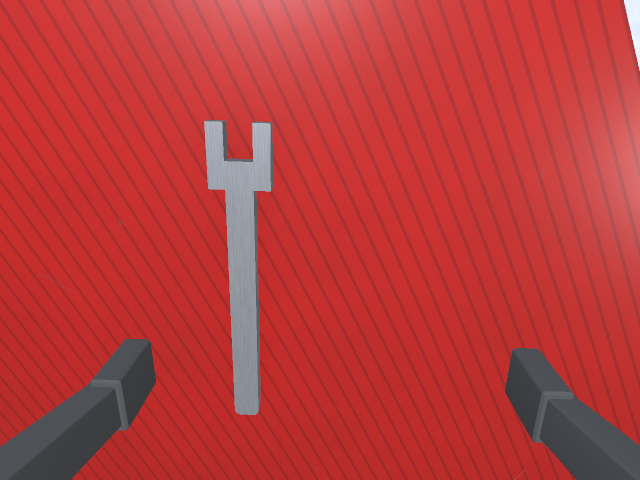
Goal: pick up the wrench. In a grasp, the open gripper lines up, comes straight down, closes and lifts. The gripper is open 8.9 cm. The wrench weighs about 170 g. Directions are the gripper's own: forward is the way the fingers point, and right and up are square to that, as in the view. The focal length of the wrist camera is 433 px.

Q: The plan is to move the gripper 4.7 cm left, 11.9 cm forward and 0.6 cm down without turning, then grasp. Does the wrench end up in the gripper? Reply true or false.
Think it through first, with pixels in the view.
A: Open fingertips: (155, 232) and (325, 235)
Their height above the table: 0.4 cm
Way in: clear.
The fingers overlap it by 0.5 cm from their tips.
Width at the pads: 1.3 cm
Once gripped, the pads press on it head-on.
Weight: about 170 g
Center of mass: (243, 269), 2.0 cm horizontally from the middle of where it's gripped
The pads can hold that.
Answer: true
